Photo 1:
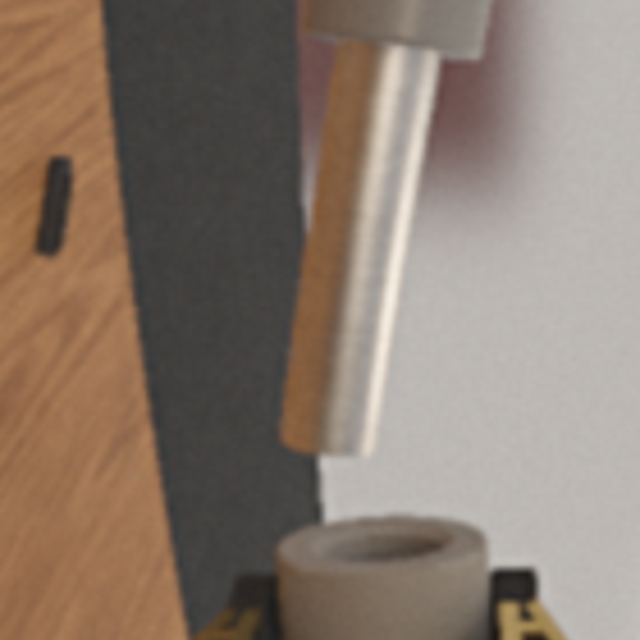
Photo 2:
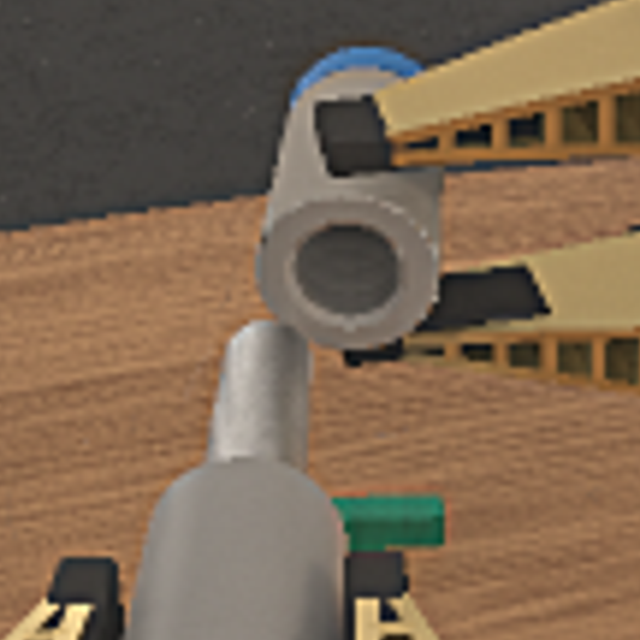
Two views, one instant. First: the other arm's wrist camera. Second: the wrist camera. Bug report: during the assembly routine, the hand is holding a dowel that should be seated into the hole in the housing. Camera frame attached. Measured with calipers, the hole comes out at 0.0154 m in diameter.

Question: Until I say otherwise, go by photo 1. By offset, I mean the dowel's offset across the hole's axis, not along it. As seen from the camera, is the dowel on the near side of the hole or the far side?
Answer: far
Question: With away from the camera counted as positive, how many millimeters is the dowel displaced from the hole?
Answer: 11.6 mm
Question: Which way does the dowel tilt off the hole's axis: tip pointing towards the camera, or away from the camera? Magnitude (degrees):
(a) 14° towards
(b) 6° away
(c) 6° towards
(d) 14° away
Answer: b
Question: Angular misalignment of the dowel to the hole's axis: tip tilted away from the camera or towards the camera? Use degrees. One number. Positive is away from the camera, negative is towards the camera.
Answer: 6
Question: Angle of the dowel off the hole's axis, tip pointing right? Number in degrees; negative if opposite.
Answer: -11
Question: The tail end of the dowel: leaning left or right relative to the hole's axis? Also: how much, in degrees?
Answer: right, 11°
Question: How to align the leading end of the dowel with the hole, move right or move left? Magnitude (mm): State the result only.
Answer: right, 6.2 mm
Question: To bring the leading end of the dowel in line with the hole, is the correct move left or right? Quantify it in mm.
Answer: right, 6.2 mm
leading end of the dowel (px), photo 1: [327, 442]
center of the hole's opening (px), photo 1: [382, 541]
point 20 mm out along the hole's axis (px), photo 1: [374, 381]
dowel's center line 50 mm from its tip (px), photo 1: [387, 59]
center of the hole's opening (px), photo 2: [346, 275]
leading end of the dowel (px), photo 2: [268, 362]
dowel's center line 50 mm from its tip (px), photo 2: [247, 537]
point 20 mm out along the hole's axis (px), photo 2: [336, 353]
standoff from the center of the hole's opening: 10.7 mm
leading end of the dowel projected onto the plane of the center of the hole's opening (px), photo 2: [276, 321]
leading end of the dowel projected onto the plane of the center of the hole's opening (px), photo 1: [332, 520]
